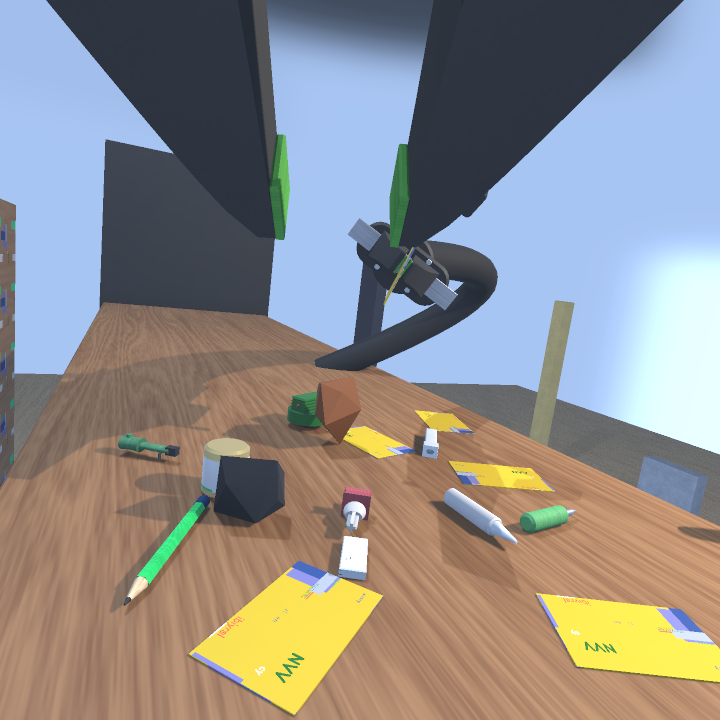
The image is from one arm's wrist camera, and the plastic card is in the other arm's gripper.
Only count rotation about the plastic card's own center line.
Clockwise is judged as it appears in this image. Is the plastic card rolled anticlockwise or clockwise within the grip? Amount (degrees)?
Anticlockwise, 9 degrees
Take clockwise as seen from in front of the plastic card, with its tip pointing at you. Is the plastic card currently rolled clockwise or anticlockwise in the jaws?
Anticlockwise
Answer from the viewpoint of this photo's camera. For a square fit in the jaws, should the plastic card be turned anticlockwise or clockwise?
Clockwise
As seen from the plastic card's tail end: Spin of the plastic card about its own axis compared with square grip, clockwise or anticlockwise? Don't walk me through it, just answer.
Clockwise
